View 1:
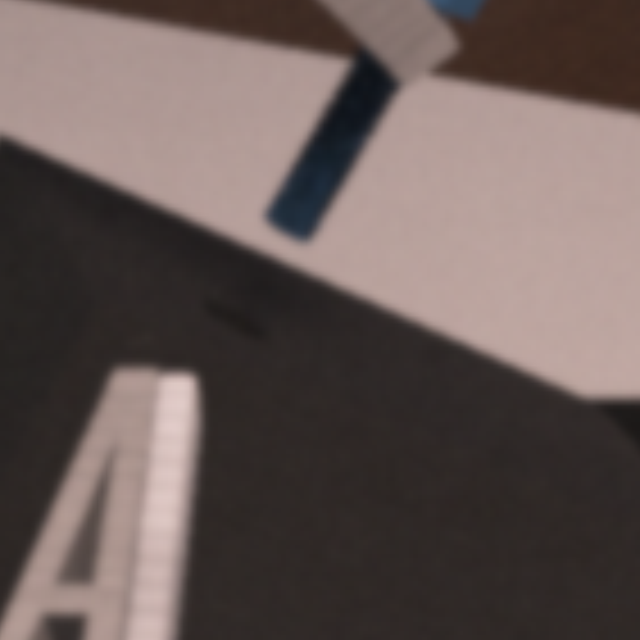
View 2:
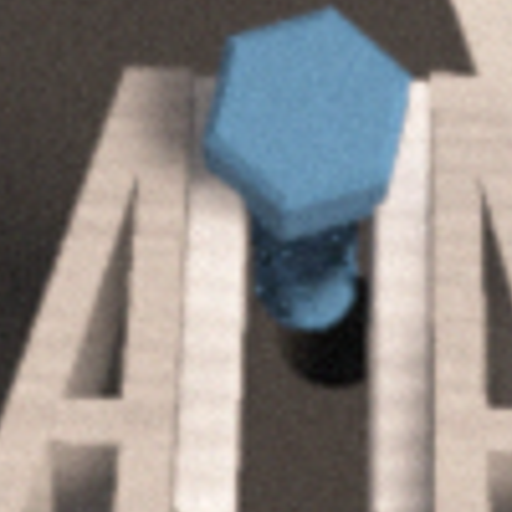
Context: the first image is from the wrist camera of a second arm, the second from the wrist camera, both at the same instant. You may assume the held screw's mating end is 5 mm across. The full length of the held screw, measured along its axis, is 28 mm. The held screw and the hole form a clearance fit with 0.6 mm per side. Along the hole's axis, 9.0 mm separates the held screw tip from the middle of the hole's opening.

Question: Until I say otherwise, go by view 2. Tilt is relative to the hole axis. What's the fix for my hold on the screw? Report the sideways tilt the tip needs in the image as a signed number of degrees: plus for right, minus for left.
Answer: 5°
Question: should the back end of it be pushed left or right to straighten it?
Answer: left
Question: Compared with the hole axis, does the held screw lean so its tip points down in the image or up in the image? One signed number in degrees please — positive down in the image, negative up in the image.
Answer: 0
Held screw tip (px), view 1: (286, 228)
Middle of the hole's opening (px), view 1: (234, 319)
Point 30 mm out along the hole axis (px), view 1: (406, 11)
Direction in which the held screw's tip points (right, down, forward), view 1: [-0.51, 0.80, 0.31]
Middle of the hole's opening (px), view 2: (337, 330)
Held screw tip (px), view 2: (304, 281)
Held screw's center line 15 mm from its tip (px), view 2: (305, 195)
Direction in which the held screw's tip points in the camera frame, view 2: [-0.02, 0.28, 0.96]
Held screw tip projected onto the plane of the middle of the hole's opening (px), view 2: (319, 325)
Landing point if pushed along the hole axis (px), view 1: (236, 318)
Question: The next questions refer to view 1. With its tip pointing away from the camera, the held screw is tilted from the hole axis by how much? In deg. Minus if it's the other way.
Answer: 5
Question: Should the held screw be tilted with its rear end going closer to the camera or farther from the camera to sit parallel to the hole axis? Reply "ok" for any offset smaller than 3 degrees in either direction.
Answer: Farther
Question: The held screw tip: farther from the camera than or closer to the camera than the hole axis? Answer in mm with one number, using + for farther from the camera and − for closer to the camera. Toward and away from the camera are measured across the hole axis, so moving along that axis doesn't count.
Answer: 1
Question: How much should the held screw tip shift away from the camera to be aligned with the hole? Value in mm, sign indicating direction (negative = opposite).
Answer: -1
